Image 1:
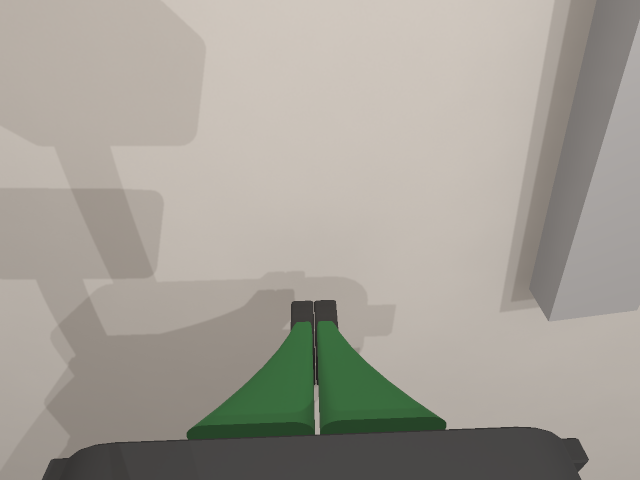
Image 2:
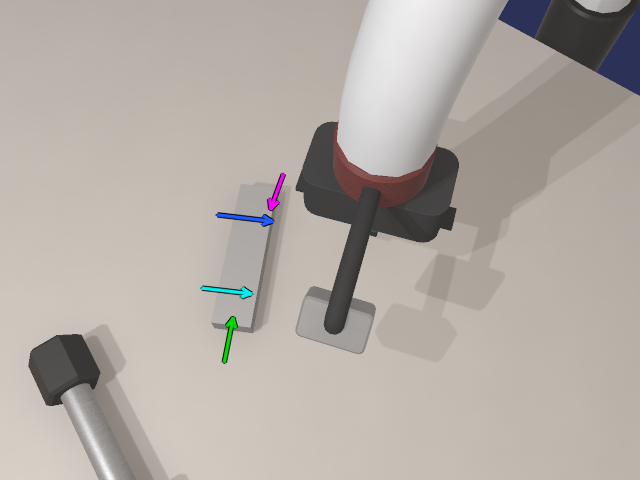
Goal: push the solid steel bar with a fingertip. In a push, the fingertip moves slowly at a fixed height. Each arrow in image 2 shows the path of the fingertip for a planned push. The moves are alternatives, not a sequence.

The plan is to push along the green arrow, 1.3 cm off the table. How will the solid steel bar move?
It slides along with almost no turn.

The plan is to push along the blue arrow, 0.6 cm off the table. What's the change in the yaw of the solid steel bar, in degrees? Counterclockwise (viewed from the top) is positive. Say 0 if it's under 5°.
-32

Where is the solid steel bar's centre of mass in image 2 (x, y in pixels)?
[246, 255]
